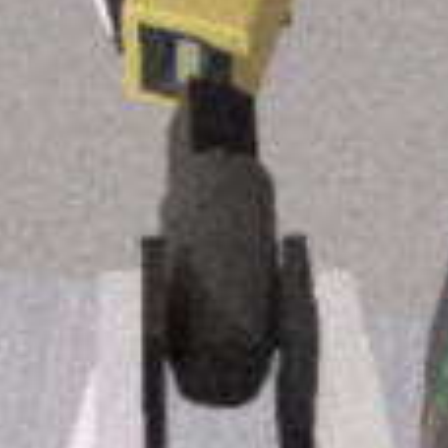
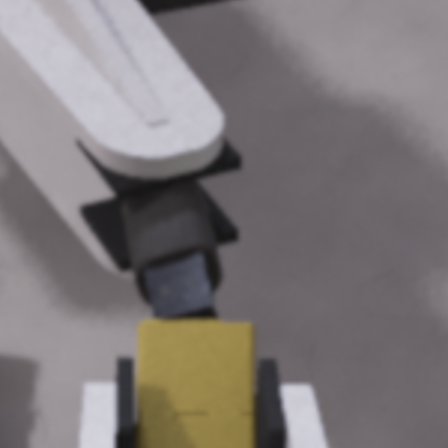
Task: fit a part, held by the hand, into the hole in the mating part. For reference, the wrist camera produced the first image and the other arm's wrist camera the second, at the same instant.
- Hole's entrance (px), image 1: (185, 67)
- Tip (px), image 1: (212, 109)
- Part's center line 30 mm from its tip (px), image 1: (222, 337)
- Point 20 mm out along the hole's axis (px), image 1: (124, 218)
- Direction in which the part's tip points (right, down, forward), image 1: [-0.02, -0.77, 0.64]
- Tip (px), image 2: (190, 335)
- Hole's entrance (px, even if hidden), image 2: (195, 348)
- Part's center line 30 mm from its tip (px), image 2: (163, 204)
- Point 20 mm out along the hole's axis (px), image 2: (196, 220)
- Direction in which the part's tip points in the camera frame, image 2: [0.13, 0.69, -0.71]
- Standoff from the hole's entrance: 5 mm
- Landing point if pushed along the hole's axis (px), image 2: (190, 366)
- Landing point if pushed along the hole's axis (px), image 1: (225, 74)

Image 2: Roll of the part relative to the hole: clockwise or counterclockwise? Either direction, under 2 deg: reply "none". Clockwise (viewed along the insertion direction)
Clockwise

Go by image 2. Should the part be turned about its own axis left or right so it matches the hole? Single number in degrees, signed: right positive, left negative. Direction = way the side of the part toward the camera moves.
15

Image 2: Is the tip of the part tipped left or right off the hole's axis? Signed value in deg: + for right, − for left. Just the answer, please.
8

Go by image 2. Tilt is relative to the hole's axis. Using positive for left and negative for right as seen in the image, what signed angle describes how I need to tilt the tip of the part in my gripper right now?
8°

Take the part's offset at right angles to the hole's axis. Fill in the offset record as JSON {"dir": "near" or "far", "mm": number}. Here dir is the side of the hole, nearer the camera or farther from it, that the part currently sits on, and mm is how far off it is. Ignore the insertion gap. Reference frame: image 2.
{"dir": "far", "mm": 4}

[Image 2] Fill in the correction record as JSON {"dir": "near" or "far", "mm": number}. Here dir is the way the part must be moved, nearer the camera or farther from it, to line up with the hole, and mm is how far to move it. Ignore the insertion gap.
{"dir": "near", "mm": 4}

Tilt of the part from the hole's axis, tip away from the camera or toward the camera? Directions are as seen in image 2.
Toward
